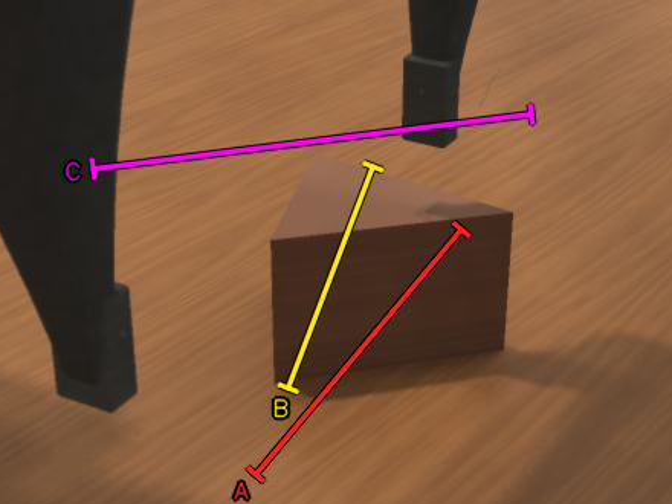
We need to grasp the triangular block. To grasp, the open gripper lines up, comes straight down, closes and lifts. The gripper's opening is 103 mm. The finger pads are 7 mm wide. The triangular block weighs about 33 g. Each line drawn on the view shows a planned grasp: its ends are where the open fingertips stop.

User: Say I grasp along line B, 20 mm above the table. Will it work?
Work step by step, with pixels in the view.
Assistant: Open fingertips: (288, 388) and (372, 166)
Way in: clear.
The fingers overlap it by 15 mm from their tips.
Width at the pads: 39 mm
Once gripped, the pads press on it about 25° from head-on.
Weight: about 33 g
Center of mass: (365, 270), 6 mm horizontally from the middle of where it's gripped
The pads can hold that.
Answer: Yes
